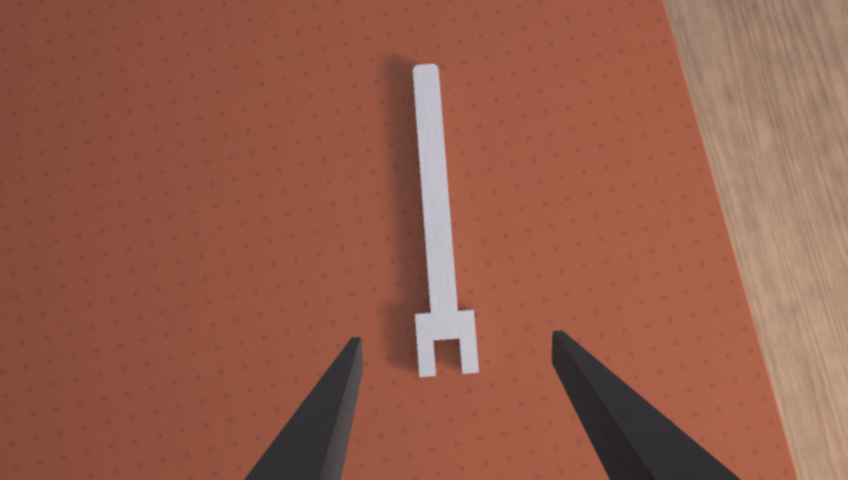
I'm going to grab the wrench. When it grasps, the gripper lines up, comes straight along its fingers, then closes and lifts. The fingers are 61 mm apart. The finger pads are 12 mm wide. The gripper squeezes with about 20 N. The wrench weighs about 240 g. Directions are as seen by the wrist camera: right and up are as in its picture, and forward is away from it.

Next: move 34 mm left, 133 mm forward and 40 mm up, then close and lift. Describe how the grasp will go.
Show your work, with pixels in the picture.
Open fingertips: (333, 233) and (435, 230)
Their height above the table: 5 mm
Way in: a finger hits the wrench at (439, 239).
Answer: A finger hits the wrench on the way in.
